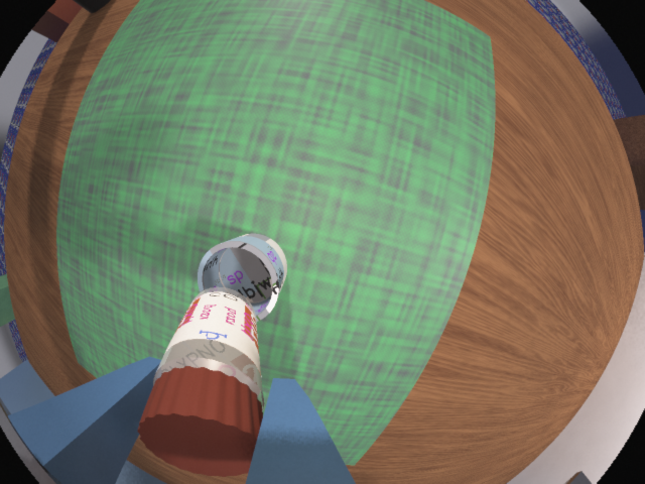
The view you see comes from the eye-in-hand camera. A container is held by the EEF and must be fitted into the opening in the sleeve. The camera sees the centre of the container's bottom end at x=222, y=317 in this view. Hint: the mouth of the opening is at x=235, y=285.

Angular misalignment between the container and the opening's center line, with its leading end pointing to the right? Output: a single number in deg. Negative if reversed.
-15
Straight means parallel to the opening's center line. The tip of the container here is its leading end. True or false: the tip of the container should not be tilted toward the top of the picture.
True
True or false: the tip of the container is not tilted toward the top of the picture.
False
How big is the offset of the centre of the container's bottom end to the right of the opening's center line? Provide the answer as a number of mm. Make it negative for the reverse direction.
-1.2
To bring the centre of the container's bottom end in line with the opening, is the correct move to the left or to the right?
Right
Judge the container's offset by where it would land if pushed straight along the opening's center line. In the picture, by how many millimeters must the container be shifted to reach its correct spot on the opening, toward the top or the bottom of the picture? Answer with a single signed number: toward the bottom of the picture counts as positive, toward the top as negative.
-7.9 mm
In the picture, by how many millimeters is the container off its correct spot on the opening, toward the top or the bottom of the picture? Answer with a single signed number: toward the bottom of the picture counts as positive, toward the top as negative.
+7.9 mm
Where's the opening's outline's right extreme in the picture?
x=272, y=286
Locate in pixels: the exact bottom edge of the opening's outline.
x=239, y=319
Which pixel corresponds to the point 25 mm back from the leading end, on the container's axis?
x=214, y=356
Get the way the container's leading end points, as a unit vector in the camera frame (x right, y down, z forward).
[-0.28, -0.20, 0.94]
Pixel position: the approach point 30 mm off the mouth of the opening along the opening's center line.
x=205, y=315
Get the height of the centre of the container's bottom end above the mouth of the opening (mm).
15.1 mm
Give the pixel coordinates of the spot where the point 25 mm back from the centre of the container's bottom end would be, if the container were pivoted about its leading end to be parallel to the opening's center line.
x=193, y=353
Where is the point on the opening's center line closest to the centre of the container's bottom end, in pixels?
x=222, y=298
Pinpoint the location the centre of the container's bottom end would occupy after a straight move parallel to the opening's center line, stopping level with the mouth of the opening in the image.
x=235, y=302
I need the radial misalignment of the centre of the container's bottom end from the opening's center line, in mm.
8.0 mm
